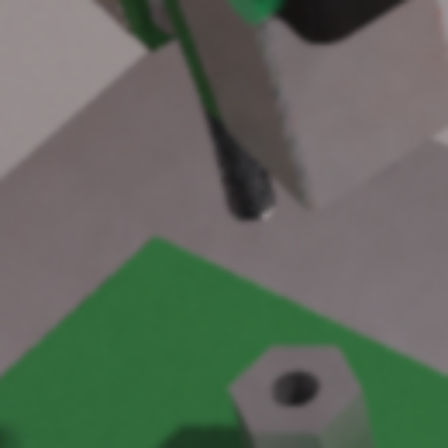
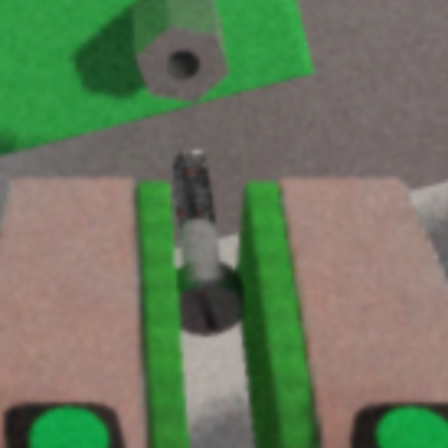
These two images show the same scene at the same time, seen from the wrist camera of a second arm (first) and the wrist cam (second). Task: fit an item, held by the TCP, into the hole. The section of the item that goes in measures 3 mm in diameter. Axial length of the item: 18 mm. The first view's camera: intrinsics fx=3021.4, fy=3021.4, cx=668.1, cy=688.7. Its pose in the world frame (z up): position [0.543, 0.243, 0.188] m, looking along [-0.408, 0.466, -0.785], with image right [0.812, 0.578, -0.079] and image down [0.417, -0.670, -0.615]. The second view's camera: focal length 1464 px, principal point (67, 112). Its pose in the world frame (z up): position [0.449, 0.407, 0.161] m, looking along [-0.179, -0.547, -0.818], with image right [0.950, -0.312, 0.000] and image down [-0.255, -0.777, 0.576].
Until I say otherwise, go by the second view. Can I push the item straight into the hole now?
Yes. It's lined up and straight, so guide it straight in.
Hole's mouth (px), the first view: (294, 389)
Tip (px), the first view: (252, 206)
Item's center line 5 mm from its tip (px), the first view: (236, 144)
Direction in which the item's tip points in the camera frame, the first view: [0.08, 0.61, 0.78]
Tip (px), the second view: (190, 162)
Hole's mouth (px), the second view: (182, 65)
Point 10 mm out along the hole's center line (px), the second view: (190, 128)
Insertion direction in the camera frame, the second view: [0.00, -0.58, 0.82]
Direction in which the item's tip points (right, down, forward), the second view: [0.00, -0.58, 0.82]
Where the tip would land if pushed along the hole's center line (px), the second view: (178, 61)
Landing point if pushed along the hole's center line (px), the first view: (297, 382)
